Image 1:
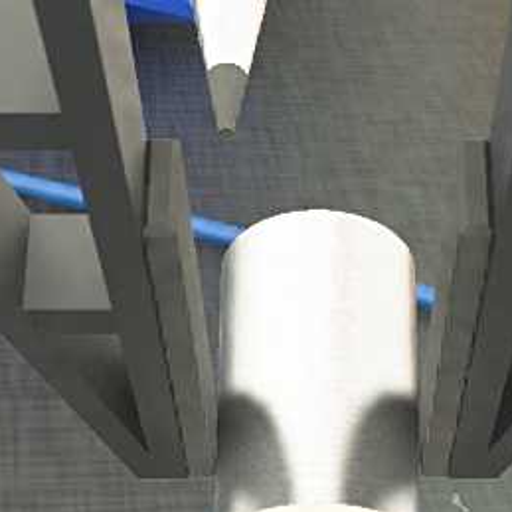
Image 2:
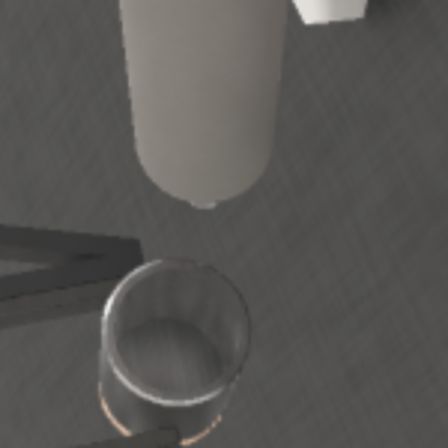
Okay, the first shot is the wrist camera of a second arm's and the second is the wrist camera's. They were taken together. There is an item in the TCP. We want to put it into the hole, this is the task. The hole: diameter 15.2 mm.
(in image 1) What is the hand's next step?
Tilt the item's back end 4° away from the viewer, pivoting on its leading end. Move the item 9 mm to the right and 4 mm toward the viewer. Then guide it straight in.
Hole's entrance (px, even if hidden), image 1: (317, 271)
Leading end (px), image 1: (226, 132)
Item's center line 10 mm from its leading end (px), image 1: (227, 48)
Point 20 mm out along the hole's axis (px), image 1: (317, 98)
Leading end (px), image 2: (204, 206)
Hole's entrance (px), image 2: (177, 330)
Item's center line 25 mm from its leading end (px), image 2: (204, 140)
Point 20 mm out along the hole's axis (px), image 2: (186, 291)
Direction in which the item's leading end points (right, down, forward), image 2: [0.01, 0.31, 0.95]
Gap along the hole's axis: 19 mm
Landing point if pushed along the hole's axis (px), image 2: (194, 250)
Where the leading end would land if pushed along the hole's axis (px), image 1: (221, 298)
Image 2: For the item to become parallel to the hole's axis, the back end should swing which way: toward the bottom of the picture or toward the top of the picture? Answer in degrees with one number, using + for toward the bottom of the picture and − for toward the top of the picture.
-1
